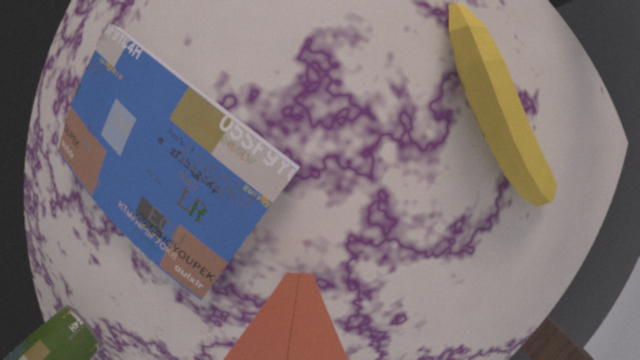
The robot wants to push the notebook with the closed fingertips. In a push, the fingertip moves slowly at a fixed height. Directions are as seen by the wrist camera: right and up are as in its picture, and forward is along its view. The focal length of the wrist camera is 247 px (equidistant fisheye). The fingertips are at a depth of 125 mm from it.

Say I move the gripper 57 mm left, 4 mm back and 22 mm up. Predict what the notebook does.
It slides, and turns clockwise by about 10° (seen from above).

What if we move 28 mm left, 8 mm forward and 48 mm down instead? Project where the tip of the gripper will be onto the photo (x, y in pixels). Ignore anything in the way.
[260, 339]

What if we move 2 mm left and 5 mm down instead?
[296, 287]
